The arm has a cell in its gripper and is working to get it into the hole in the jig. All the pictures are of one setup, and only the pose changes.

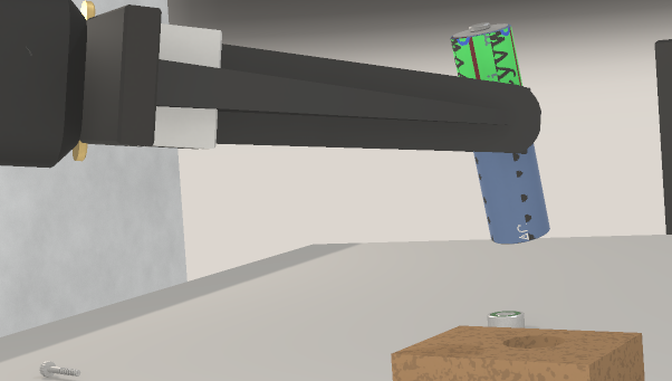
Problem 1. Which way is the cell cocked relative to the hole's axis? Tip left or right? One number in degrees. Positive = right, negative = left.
7
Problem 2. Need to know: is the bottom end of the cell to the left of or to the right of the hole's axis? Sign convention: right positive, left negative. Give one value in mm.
-1.5
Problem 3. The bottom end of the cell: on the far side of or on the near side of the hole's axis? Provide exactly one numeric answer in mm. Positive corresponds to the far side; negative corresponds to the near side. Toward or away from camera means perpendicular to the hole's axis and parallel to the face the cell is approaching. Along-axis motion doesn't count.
-1.2
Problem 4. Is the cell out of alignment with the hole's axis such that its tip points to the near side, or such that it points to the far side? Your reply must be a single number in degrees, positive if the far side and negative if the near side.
11
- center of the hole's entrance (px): [533, 341]
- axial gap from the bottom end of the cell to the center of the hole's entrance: 26.1 mm

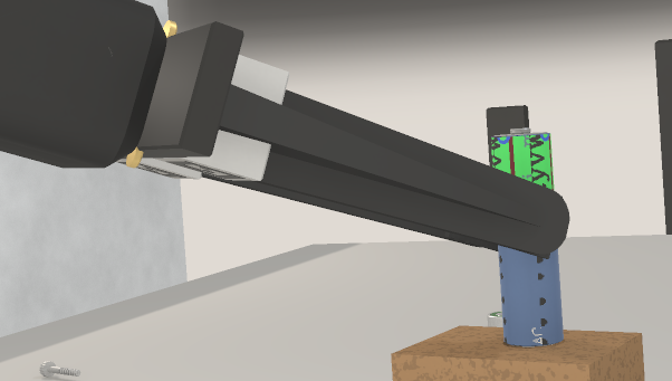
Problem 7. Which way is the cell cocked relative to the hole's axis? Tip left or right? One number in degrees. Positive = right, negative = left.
0
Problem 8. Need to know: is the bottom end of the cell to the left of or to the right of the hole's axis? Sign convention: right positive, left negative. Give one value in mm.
0.0
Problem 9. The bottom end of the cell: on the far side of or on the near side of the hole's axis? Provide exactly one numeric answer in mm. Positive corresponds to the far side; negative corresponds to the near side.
0.0
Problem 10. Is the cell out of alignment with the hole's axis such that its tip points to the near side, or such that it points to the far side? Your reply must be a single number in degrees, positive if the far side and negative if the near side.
0
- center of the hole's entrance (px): [533, 341]
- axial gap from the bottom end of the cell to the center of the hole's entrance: 0.1 mm

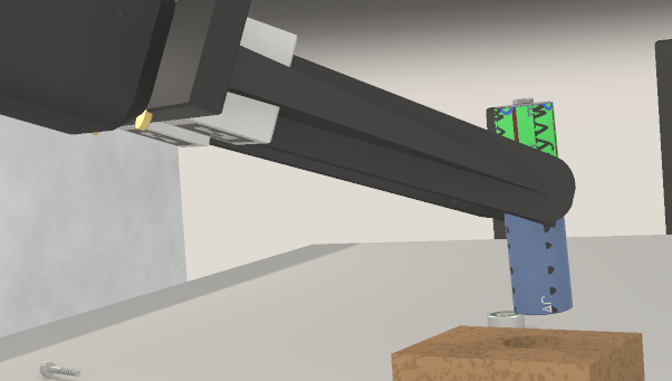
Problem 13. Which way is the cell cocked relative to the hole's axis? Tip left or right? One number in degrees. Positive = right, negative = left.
2
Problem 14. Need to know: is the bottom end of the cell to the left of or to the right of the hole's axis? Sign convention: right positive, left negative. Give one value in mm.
2.8
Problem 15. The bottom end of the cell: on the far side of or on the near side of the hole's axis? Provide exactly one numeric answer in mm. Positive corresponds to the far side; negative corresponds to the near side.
2.4
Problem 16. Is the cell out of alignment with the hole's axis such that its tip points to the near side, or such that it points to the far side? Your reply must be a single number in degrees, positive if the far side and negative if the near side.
2
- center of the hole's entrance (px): [533, 341]
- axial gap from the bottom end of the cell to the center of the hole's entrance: 7.3 mm

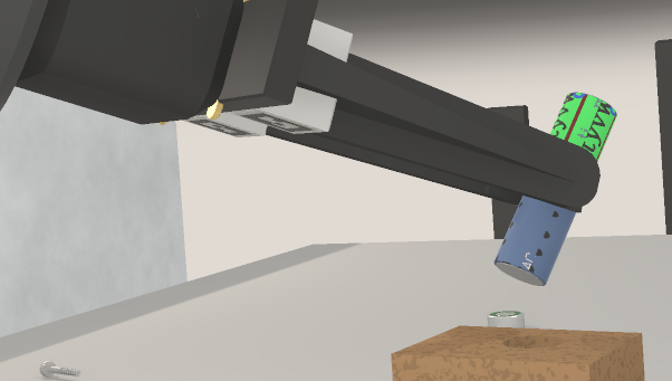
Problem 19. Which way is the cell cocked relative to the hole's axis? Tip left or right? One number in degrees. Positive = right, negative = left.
-26
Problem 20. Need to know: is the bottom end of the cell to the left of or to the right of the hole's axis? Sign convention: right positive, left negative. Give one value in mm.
-2.5
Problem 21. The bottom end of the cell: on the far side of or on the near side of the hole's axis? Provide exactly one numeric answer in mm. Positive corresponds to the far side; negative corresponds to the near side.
15.0
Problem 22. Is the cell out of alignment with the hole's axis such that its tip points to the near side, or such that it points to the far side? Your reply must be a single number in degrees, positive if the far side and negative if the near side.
-22
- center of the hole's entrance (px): [533, 341]
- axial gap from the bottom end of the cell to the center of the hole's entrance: 14.3 mm
